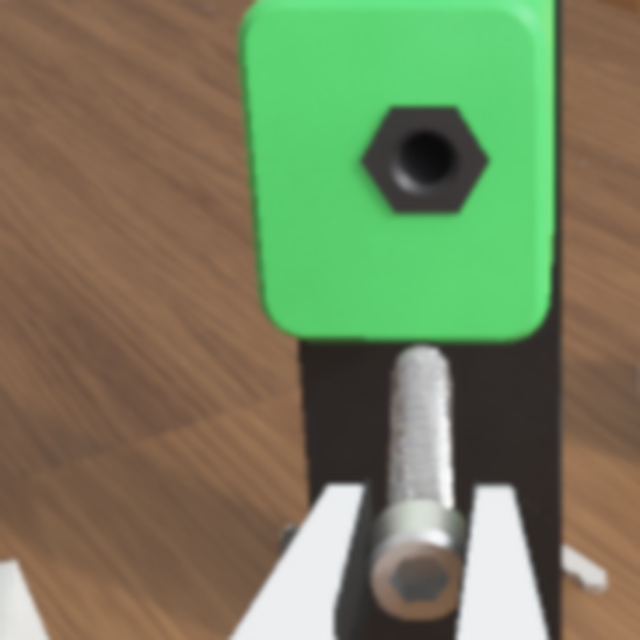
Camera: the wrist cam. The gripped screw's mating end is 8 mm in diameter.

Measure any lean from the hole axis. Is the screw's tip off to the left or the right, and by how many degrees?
The left, 5°
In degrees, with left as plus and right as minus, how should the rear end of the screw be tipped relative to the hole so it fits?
+5°
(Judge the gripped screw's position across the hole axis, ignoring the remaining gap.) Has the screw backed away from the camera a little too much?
Yes
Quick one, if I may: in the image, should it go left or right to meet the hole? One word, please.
left
